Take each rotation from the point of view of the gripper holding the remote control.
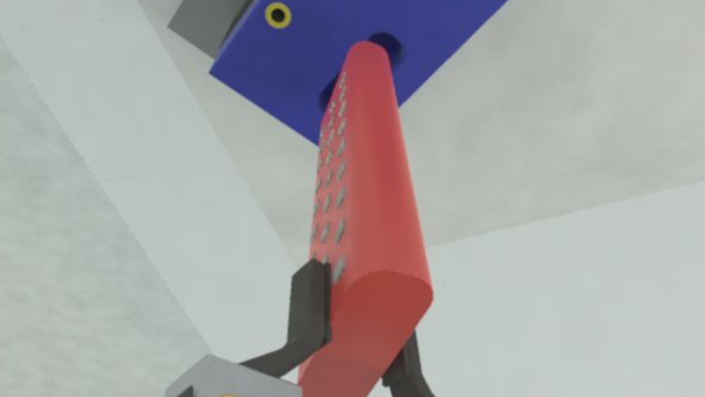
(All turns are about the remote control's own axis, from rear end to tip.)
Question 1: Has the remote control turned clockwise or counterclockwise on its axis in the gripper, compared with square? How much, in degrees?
19° counterclockwise

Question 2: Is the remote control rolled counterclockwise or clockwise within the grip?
Counterclockwise

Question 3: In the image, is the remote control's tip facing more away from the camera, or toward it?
Away
